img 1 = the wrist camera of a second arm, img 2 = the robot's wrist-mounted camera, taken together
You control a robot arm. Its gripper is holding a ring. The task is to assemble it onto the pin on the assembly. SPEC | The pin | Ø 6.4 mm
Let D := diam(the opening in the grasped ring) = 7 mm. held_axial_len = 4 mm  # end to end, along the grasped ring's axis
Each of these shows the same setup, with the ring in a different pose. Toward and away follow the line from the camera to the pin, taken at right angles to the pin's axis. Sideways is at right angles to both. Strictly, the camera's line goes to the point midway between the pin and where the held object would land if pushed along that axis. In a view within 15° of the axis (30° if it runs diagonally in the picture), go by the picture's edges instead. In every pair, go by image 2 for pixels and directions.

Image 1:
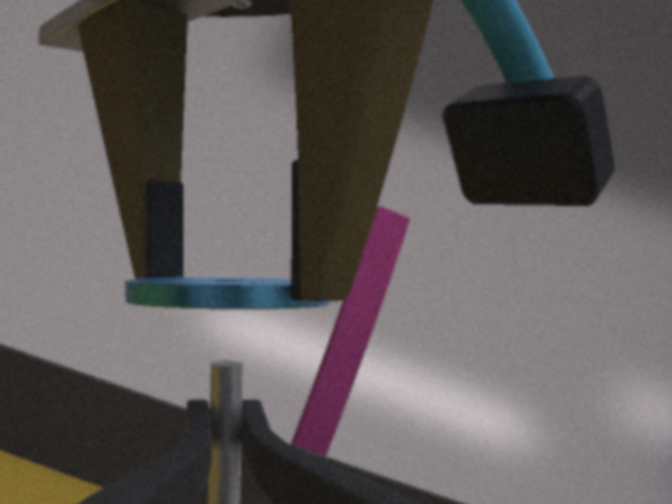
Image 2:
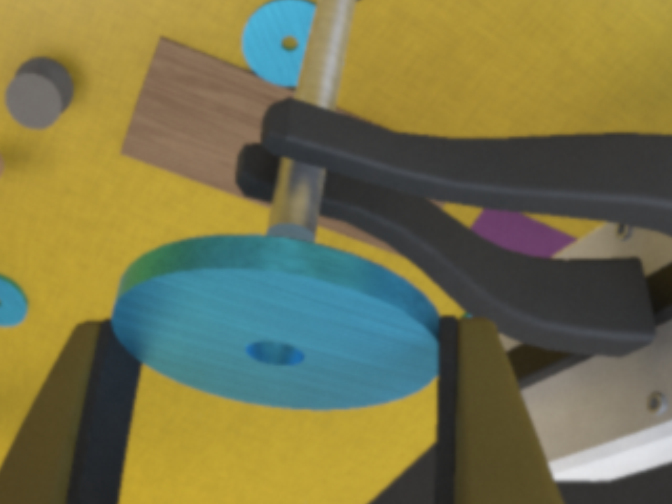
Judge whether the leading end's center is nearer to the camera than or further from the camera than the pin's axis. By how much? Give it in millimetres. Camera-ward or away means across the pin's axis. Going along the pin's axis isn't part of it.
0 mm
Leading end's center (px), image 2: (279, 322)
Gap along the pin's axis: 12 mm

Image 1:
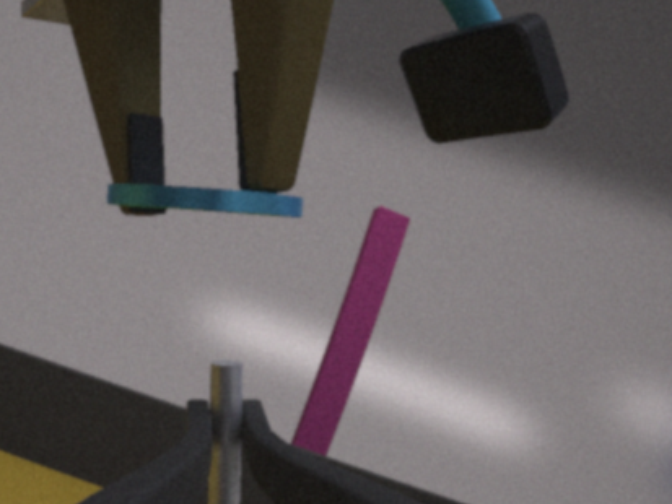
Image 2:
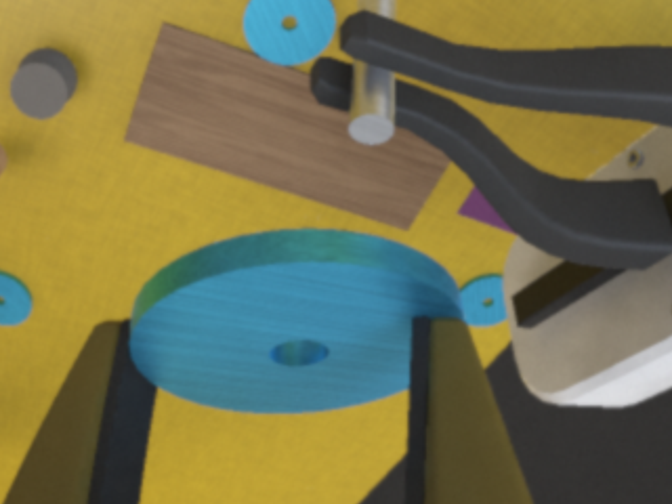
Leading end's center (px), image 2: (297, 322)
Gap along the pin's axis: 30 mm

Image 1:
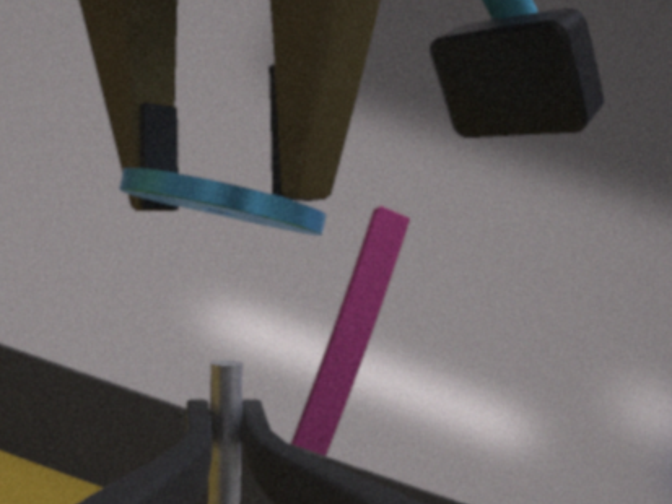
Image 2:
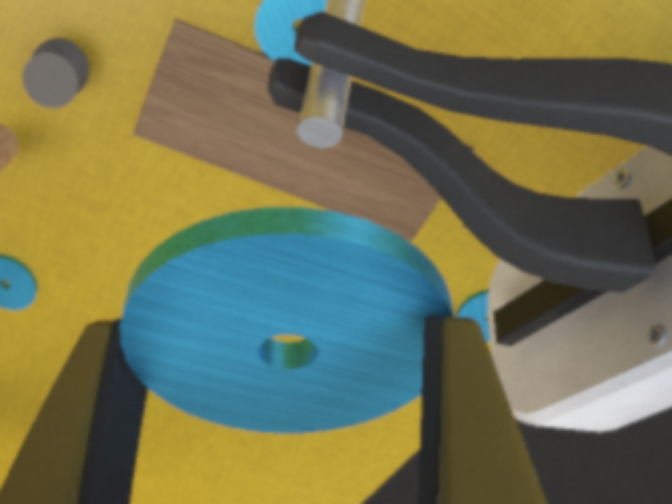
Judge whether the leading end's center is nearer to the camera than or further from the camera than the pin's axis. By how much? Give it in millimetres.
Further, 2 mm
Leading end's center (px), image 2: (288, 324)
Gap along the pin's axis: 29 mm

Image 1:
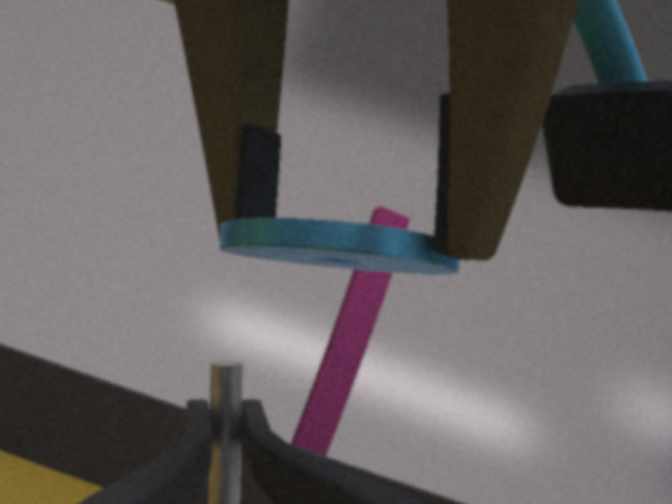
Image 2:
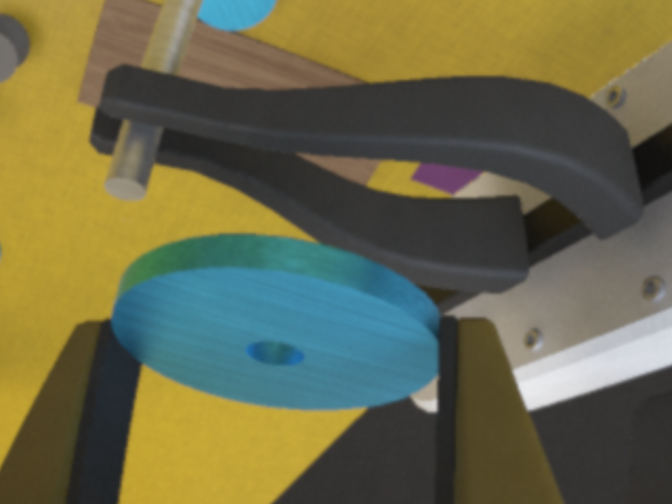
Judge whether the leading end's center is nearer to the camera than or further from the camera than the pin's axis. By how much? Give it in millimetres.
Nearer, 13 mm
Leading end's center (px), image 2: (279, 322)
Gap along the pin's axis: 20 mm

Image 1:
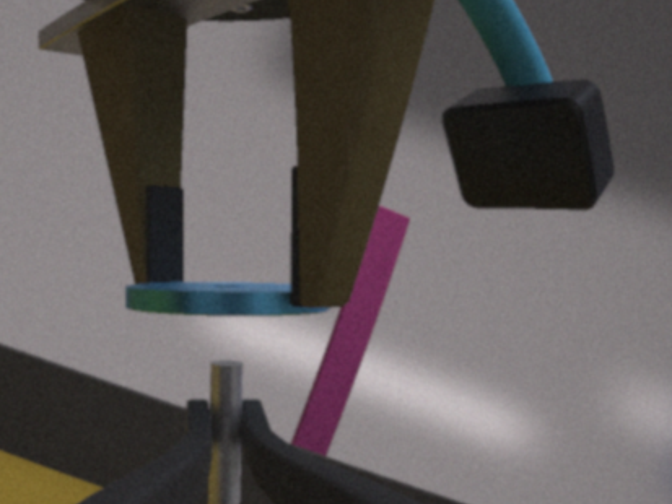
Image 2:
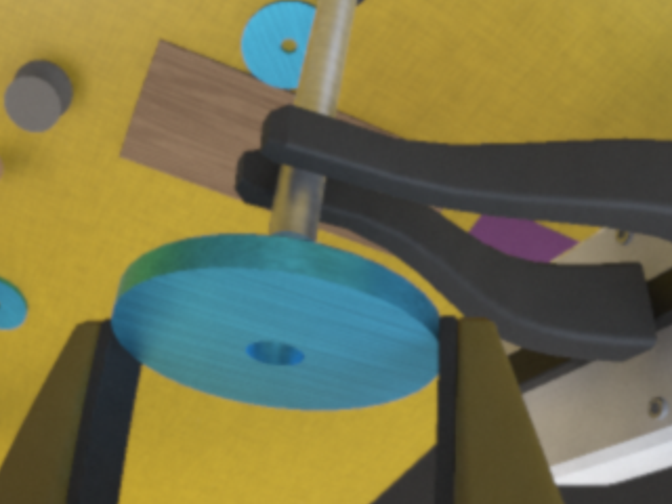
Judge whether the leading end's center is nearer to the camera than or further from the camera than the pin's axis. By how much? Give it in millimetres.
0 mm
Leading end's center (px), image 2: (279, 322)
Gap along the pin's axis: 11 mm

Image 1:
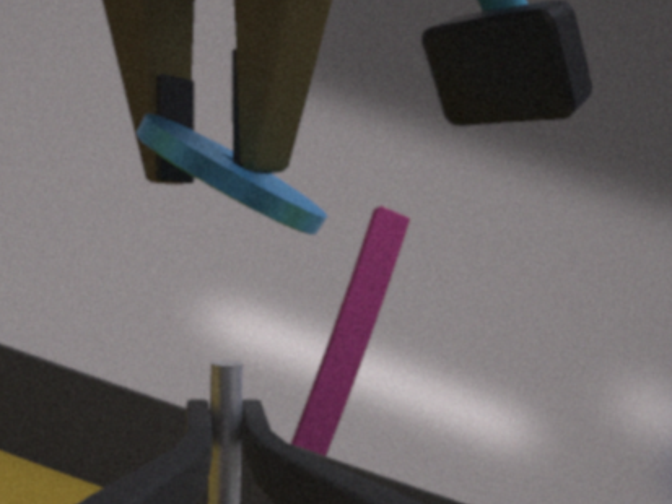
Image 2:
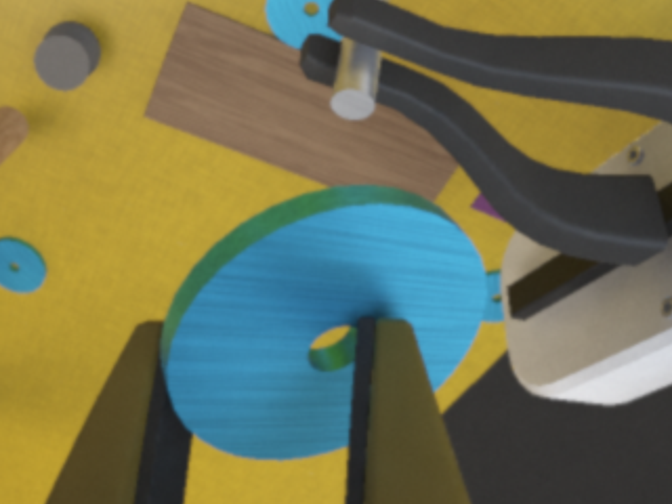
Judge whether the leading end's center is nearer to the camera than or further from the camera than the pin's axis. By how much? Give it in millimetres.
0 mm
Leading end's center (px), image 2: (324, 326)
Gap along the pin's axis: 35 mm
